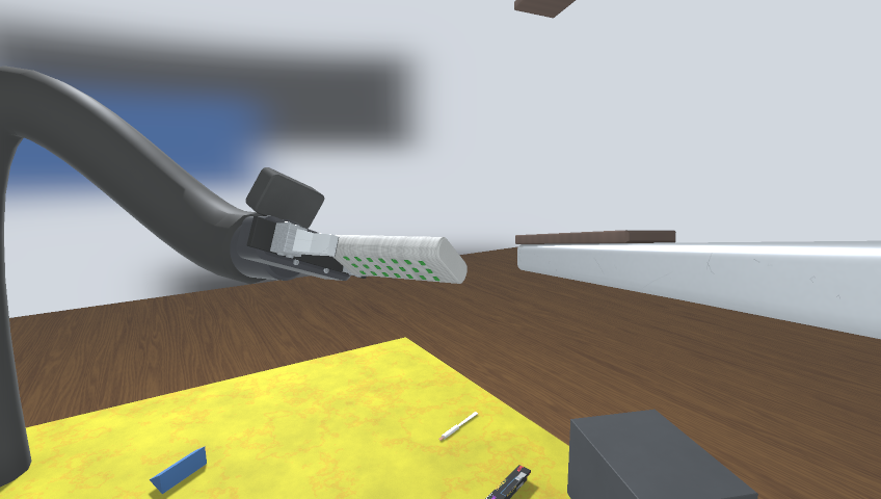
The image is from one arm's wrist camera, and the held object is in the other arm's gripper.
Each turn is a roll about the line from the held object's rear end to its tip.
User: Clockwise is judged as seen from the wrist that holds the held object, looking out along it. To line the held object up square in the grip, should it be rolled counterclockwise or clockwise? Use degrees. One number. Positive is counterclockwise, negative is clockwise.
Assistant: -19
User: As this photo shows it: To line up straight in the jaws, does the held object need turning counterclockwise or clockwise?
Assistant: counterclockwise
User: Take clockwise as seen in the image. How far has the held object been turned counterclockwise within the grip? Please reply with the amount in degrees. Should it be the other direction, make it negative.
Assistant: -19
